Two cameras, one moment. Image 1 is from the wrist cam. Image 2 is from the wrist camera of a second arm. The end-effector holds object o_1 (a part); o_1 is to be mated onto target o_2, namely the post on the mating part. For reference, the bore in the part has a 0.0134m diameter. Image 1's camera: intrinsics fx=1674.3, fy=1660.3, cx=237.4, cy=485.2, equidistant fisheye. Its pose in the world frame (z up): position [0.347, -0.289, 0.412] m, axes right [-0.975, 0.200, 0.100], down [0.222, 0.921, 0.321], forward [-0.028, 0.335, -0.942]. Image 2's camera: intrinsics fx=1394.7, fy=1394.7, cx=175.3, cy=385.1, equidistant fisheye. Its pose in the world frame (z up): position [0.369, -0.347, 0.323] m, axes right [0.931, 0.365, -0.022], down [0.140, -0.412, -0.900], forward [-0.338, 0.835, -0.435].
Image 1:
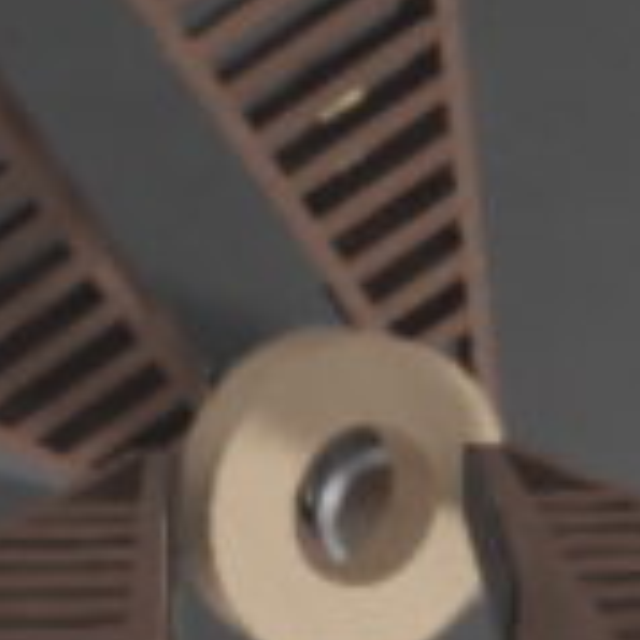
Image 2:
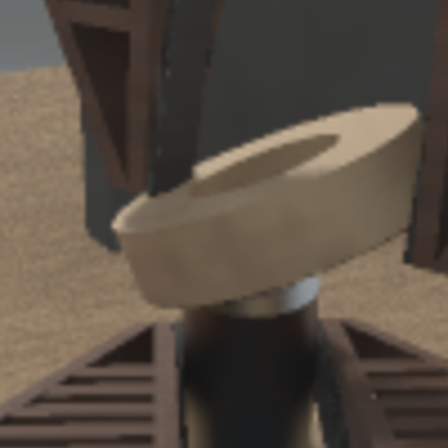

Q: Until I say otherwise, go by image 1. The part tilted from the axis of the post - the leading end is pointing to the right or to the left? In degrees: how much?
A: Left, 25 deg
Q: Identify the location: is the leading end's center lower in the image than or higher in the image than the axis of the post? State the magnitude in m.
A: Higher, 0.0044 m
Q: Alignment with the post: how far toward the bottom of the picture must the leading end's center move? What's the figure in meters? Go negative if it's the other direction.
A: 0.0044
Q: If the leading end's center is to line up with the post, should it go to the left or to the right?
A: Right
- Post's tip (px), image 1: (392, 519)
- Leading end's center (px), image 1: (323, 488)
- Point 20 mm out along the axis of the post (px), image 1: (421, 583)
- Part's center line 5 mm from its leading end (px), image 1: (354, 501)
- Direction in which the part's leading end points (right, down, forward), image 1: [-0.45, -0.20, 0.87]
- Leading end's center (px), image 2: (293, 240)
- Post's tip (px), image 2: (250, 271)
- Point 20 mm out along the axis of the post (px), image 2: (254, 63)
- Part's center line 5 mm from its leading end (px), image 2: (272, 186)
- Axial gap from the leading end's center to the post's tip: 0.0068 m
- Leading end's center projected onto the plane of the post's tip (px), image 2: (290, 310)
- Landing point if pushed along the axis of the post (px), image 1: (317, 470)
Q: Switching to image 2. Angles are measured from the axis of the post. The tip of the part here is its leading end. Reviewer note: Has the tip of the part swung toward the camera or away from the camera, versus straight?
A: The tip has swung 13° toward the camera.
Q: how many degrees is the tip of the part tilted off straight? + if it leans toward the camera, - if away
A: +13°
